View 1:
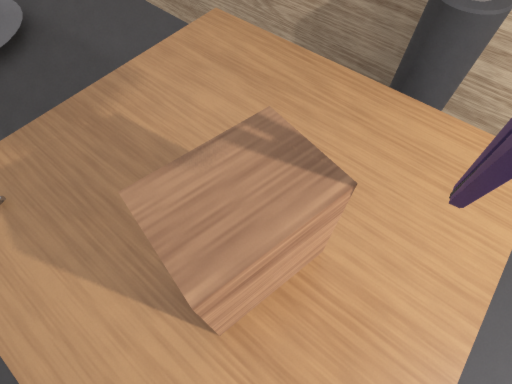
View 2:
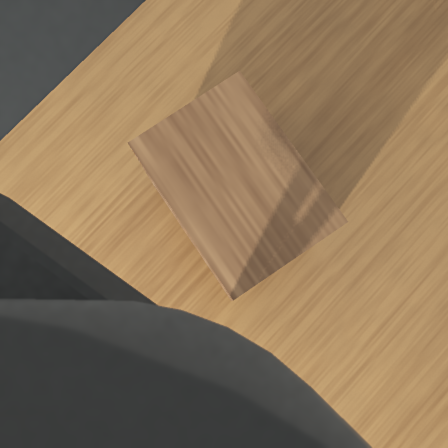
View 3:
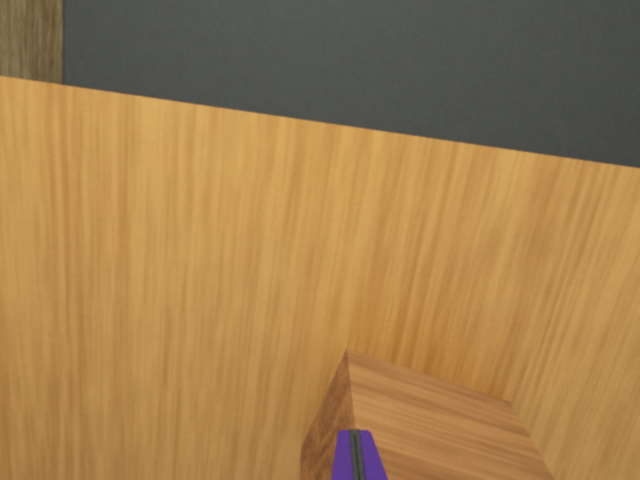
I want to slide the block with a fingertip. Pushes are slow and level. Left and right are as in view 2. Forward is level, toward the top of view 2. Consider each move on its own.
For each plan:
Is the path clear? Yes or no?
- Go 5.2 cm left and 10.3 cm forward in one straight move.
Yes
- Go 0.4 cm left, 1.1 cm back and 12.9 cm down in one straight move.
No
